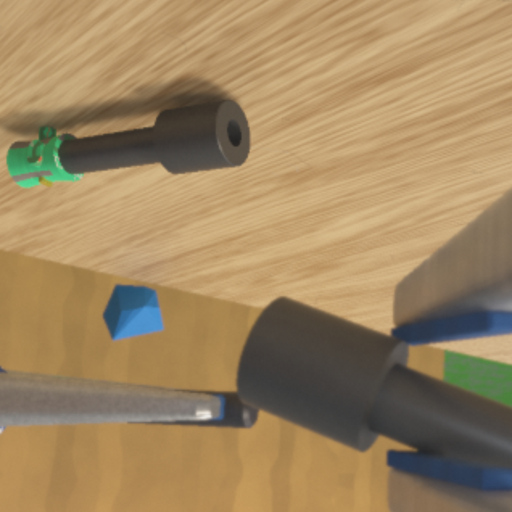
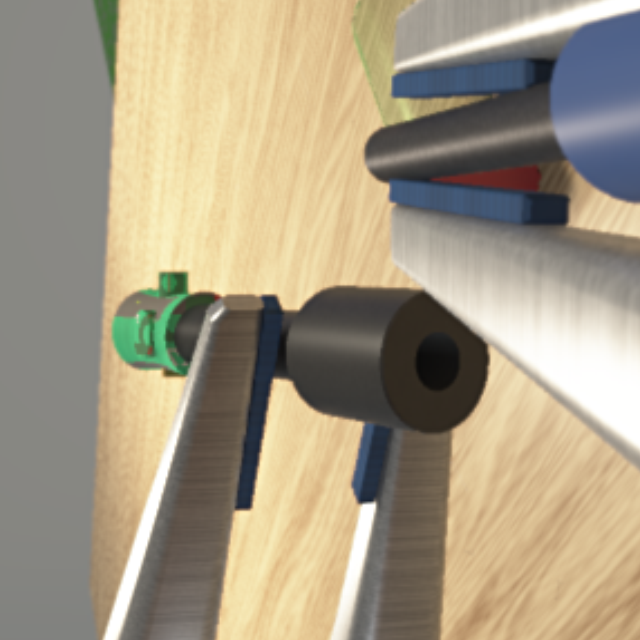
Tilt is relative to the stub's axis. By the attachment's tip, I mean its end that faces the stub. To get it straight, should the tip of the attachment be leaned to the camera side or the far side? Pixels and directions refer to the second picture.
Lean it 19° to the camera side.

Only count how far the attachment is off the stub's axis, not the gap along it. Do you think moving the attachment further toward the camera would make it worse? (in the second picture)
No

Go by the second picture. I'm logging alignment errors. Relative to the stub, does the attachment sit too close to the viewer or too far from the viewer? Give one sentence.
It sits too far from the viewer.

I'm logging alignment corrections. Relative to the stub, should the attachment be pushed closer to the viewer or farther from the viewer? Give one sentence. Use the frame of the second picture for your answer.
It should be pushed closer to the viewer.

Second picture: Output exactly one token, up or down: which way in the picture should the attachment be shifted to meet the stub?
up
